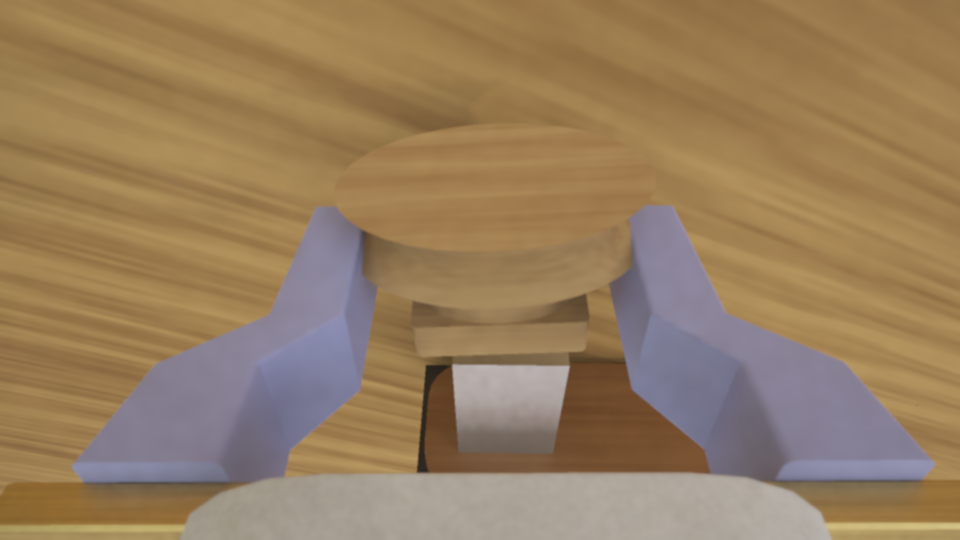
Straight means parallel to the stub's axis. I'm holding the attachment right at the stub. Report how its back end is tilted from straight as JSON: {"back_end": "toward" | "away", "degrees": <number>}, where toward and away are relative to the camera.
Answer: {"back_end": "away", "degrees": 2}
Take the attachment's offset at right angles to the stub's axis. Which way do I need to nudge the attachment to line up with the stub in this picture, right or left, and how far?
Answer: Right, 2.4 mm
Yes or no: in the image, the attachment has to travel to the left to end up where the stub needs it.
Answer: No
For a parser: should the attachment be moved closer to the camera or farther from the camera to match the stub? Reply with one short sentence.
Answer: It should be moved farther from the camera.
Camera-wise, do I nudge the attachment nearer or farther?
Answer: farther
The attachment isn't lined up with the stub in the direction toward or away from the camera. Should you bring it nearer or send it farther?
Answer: Farther
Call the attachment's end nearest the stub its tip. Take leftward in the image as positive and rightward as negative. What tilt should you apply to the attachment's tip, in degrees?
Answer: 3°
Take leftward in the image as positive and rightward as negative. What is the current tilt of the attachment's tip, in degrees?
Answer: -3°
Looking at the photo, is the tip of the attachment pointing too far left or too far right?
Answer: It's pointing too far right.
